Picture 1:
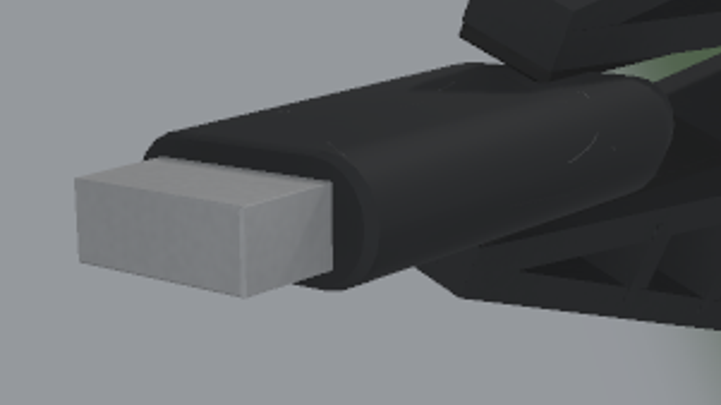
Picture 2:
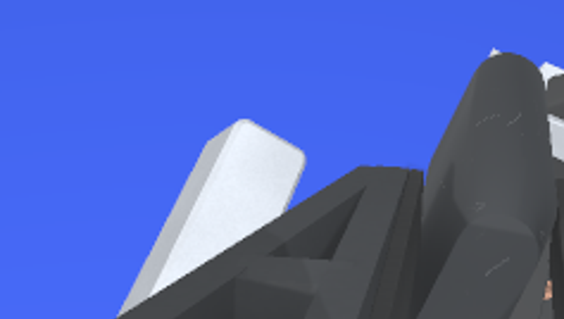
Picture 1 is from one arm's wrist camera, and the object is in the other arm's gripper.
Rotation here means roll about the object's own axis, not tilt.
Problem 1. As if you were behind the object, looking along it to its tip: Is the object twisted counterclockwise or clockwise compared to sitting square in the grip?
Clockwise
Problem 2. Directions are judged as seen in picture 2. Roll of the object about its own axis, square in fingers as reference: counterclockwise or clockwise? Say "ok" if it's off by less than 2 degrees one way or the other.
Clockwise
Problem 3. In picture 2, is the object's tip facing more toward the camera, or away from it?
Away
